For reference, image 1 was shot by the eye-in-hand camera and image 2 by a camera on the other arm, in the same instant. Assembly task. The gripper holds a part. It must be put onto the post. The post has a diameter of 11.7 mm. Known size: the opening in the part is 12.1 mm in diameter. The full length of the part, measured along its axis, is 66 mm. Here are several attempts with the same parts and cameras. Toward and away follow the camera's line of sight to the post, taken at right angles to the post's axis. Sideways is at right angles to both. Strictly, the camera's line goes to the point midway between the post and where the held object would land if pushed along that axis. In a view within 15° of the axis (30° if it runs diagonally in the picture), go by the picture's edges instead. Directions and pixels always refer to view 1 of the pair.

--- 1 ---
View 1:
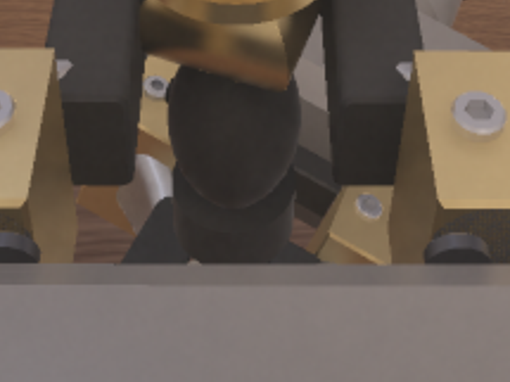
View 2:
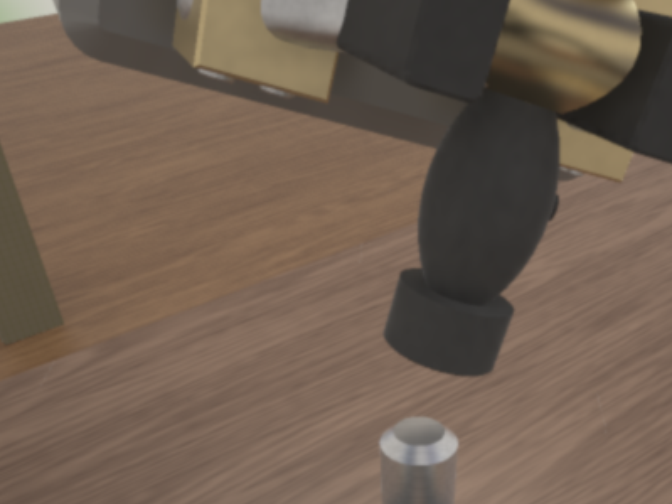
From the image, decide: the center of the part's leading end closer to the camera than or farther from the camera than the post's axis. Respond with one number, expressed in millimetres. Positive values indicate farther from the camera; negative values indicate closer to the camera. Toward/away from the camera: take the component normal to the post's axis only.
+0.4

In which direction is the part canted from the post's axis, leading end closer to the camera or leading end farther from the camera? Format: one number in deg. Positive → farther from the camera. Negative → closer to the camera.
+8.1

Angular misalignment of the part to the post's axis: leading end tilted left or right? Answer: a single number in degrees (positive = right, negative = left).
+15.5

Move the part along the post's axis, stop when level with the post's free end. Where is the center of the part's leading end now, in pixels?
(203, 276)

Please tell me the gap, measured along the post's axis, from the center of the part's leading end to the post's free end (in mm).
13.7 mm

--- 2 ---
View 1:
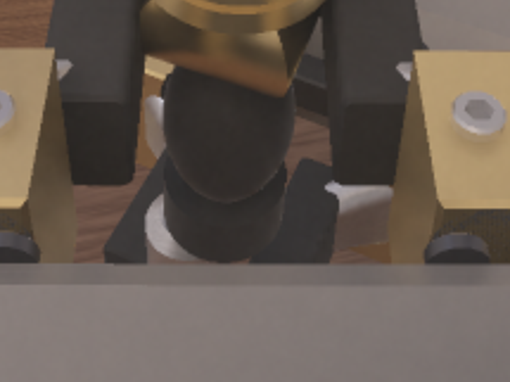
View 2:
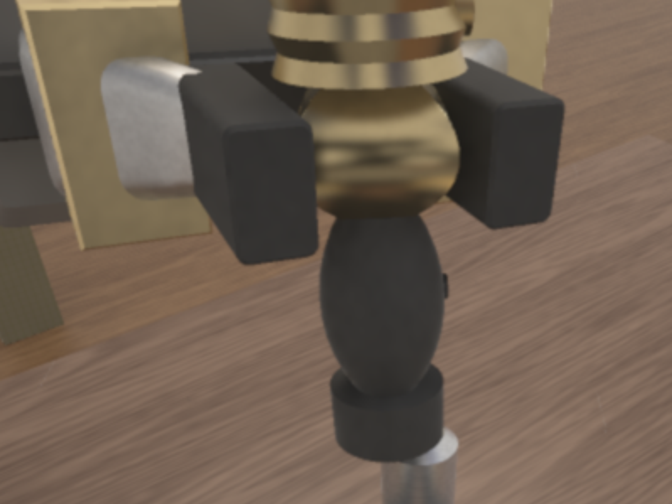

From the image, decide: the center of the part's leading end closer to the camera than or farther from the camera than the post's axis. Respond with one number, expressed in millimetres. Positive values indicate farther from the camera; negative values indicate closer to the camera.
-0.2

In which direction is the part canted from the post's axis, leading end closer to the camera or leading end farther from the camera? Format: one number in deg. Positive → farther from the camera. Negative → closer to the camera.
+1.9

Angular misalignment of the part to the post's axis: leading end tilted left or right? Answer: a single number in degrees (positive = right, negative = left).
-1.3

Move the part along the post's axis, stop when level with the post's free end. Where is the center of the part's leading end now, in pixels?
(223, 214)

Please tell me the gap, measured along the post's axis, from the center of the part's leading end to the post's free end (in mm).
1.0 mm

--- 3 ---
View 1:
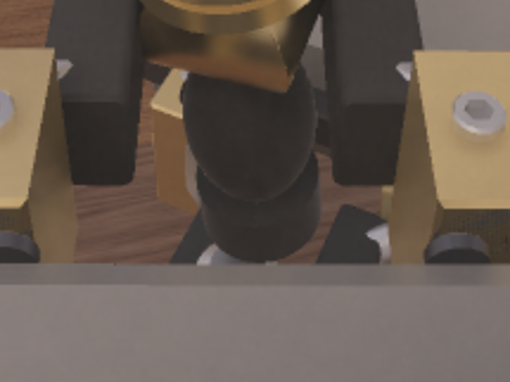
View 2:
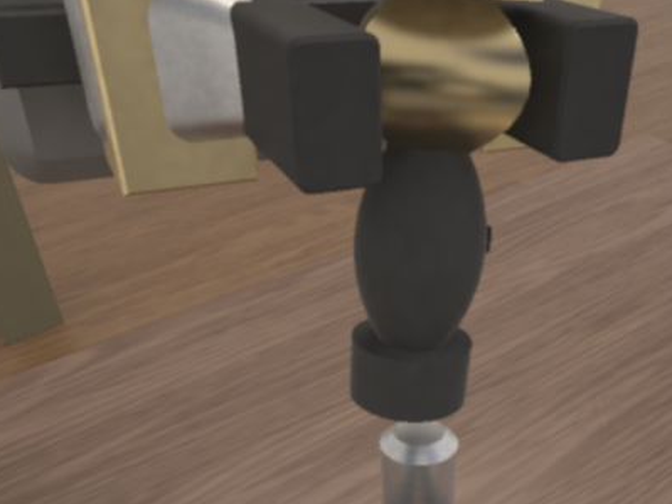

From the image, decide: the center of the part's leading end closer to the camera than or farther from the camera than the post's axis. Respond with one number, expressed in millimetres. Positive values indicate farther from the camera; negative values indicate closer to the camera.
+3.0

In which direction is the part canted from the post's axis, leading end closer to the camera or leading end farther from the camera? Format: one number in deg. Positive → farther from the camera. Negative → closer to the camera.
+2.5

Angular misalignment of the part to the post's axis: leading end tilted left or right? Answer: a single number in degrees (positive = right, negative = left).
+5.5

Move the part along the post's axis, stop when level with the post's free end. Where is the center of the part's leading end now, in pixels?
(260, 247)

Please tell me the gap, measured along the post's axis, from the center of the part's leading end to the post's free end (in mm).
8.7 mm
